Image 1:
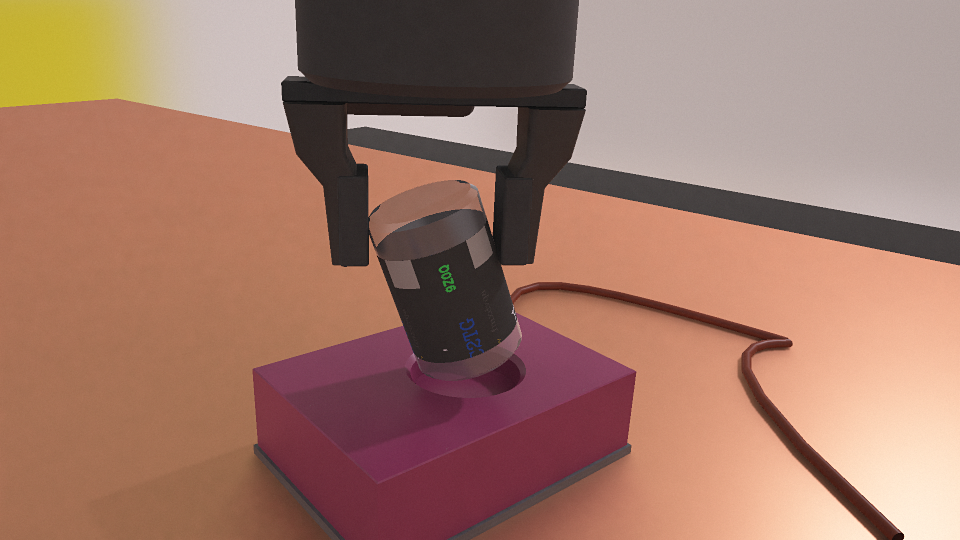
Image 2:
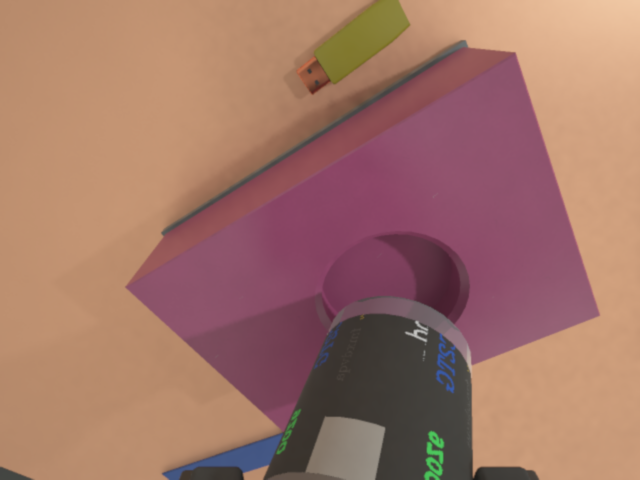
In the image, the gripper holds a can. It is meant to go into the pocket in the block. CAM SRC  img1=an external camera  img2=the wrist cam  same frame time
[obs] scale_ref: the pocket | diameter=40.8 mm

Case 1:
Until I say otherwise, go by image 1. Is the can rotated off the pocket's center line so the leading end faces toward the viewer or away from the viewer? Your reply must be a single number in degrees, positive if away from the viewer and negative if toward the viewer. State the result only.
+4
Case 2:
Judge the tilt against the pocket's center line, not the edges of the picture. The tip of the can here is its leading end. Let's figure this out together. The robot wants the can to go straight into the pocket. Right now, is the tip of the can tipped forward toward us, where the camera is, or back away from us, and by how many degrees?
Back away from us, 4 degrees.
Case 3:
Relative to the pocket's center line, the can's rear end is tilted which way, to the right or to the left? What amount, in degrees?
18 deg left
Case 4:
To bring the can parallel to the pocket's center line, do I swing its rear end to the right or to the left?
right
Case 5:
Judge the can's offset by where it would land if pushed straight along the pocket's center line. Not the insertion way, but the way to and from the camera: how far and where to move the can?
8.4 mm farther from the camera
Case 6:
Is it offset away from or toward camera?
Toward
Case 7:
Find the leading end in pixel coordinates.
[471, 352]
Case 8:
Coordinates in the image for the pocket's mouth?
[465, 367]
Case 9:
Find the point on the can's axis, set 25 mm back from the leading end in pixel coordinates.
[450, 291]
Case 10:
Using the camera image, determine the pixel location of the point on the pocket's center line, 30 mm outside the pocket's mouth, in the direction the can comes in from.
[468, 292]
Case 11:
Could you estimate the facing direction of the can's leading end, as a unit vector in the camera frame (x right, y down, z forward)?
[0.28, 0.88, 0.39]
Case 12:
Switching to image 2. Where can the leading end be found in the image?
[397, 346]
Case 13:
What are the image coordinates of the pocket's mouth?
[391, 298]
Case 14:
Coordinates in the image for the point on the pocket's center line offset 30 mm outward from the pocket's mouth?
[414, 384]
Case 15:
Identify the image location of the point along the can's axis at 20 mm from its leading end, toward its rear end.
[383, 408]
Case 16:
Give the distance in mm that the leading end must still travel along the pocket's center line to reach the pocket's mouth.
10.4 mm
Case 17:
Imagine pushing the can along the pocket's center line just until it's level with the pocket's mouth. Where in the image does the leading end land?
[390, 321]
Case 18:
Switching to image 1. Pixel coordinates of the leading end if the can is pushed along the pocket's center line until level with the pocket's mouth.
[470, 378]
